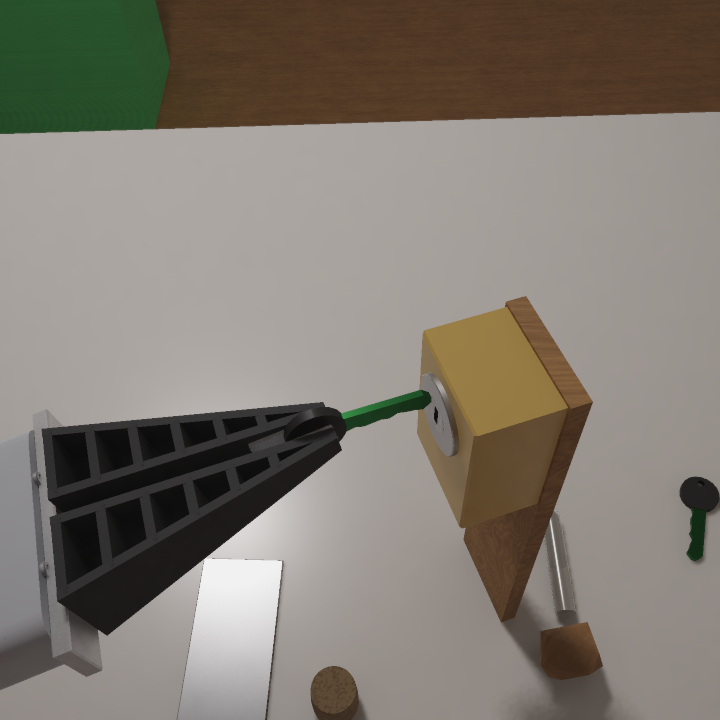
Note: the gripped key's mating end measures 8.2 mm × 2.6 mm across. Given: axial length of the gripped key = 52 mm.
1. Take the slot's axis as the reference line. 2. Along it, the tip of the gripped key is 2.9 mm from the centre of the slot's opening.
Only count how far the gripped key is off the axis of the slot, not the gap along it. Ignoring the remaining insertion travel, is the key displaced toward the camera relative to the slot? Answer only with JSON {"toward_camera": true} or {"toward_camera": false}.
{"toward_camera": true}

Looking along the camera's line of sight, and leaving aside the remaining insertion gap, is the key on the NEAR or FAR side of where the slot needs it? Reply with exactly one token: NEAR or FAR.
NEAR

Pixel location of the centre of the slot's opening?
[436, 415]

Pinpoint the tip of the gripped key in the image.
[430, 397]

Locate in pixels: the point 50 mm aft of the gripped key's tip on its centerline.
[289, 439]

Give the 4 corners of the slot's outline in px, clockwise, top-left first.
[435, 405], [438, 412], [437, 425], [433, 418]

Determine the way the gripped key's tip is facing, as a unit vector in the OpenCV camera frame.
[0.95, -0.27, 0.18]

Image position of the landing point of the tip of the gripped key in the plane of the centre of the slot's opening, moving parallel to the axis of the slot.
[437, 394]

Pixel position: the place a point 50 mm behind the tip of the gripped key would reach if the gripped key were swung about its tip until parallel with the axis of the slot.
[289, 439]

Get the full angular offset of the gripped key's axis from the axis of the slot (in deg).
0°
